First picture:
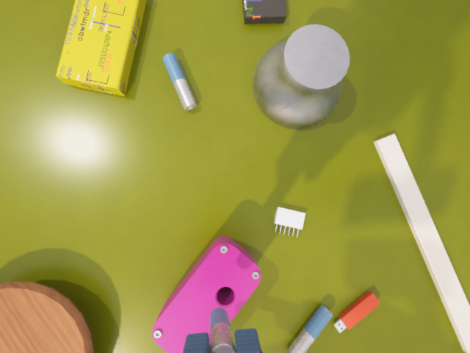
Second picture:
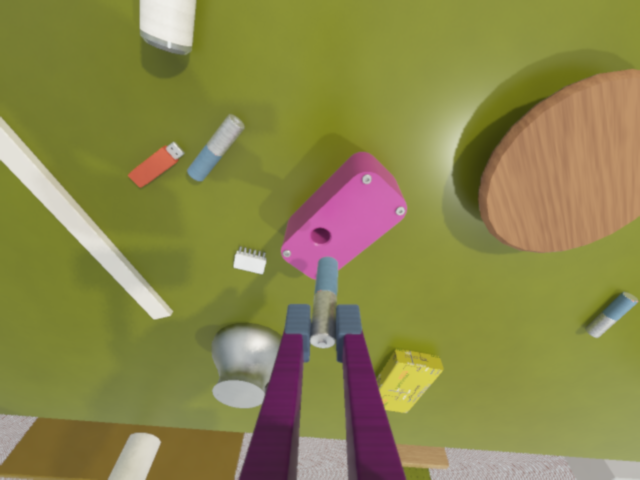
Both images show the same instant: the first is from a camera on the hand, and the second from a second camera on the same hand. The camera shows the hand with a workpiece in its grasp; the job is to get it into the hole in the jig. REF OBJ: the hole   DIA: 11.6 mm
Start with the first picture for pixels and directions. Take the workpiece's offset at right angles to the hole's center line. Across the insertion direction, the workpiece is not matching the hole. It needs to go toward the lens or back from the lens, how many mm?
Toward the lens, 1.0 mm.
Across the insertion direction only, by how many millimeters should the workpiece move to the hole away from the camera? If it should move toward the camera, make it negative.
-1.0 mm
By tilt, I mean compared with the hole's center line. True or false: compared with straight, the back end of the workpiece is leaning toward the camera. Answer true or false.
true
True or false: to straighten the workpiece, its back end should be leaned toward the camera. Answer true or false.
false
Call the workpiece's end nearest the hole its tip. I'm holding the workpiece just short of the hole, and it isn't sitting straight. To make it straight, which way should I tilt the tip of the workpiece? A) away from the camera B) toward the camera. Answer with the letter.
B
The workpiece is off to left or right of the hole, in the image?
Left
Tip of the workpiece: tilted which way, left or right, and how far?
2° to the left
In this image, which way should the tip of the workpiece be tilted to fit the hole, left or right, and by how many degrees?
Right, 2 degrees
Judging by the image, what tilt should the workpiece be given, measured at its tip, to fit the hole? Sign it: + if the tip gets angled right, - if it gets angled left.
2°
